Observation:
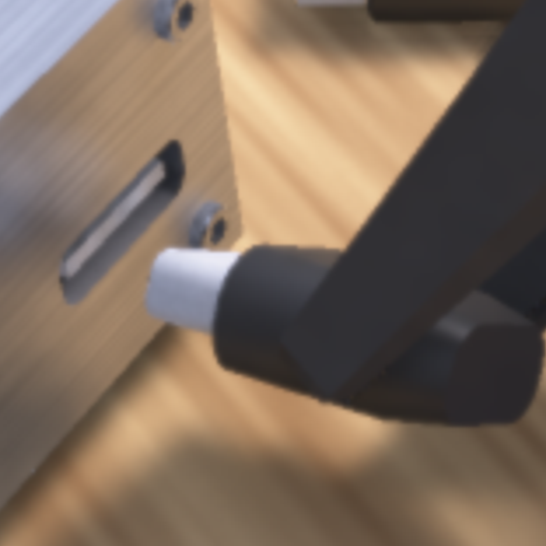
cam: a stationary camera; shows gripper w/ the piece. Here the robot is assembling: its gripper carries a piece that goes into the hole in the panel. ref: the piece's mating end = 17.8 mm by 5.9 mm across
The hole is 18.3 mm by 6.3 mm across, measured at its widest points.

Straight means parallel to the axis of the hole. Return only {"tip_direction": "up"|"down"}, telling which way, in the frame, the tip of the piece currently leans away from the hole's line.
{"tip_direction": "down"}
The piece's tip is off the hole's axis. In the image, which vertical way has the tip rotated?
Down
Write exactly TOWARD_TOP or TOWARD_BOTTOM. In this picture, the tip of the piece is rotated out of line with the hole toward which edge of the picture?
TOWARD_BOTTOM
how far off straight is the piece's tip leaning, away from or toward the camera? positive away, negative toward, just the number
+5°
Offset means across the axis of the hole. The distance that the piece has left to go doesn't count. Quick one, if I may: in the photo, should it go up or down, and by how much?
Up, 2.6 mm
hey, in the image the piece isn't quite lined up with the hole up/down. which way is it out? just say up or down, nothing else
down
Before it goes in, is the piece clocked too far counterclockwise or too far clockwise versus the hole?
clockwise
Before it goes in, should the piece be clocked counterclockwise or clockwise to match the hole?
counterclockwise
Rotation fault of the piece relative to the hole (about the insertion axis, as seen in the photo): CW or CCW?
CW
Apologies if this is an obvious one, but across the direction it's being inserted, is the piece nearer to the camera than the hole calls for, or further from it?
further
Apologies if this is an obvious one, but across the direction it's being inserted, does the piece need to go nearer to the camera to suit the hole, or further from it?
nearer
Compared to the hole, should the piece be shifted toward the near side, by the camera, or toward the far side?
Toward the near side, 3.1 mm.
